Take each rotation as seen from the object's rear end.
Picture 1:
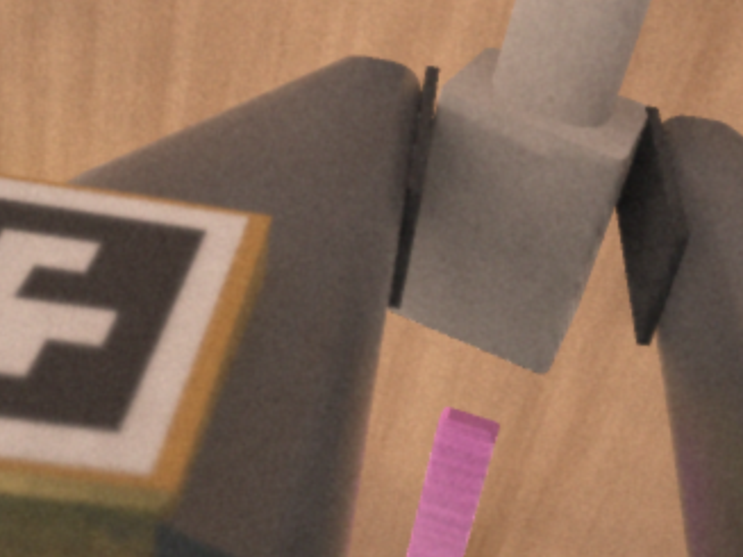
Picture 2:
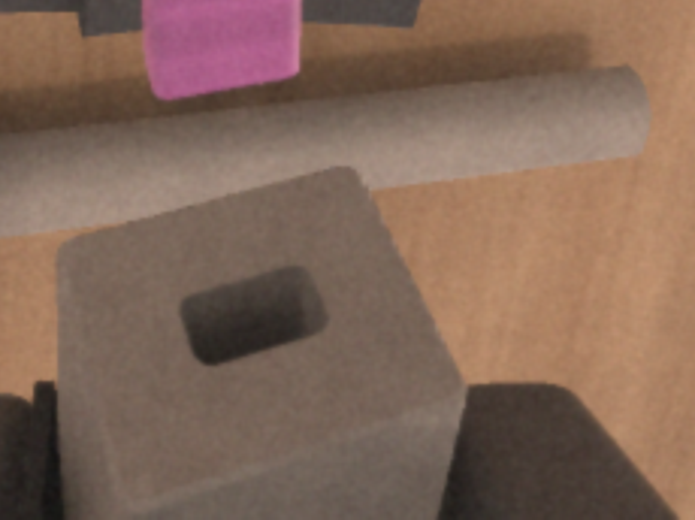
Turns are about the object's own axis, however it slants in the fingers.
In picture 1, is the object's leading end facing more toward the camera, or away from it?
Away

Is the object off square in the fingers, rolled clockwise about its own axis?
Yes
